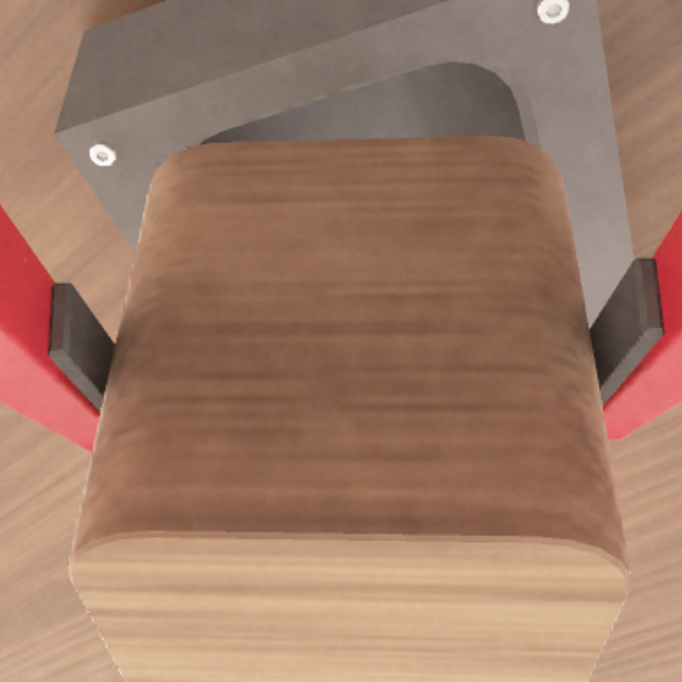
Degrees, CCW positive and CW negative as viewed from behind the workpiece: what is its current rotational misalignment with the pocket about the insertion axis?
-17°
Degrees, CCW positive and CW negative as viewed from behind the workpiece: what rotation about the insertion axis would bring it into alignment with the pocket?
17°
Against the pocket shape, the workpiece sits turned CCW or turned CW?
CW
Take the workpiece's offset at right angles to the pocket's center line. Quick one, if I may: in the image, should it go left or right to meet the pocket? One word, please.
right
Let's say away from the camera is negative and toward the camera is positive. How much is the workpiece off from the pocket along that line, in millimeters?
+15 mm
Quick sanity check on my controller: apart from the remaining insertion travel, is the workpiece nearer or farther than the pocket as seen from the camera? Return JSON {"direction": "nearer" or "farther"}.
{"direction": "nearer"}
